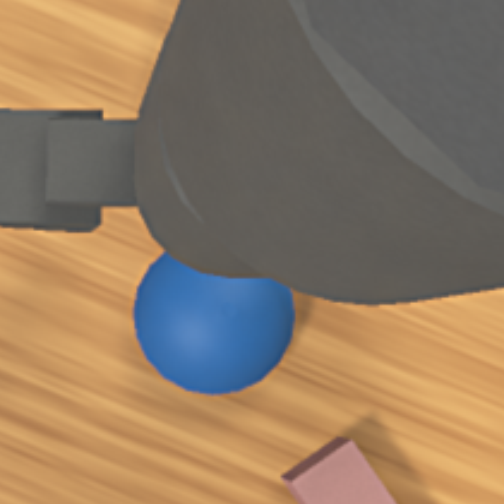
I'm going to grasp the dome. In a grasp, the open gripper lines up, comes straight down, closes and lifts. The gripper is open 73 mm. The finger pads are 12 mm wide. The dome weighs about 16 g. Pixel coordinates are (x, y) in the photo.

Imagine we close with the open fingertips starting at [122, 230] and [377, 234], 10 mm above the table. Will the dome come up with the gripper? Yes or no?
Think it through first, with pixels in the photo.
Way in: clear.
The fingers overlap it by 6 mm from their tips.
They only catch its edge, so the first finger pushes it aside.
Answer: No
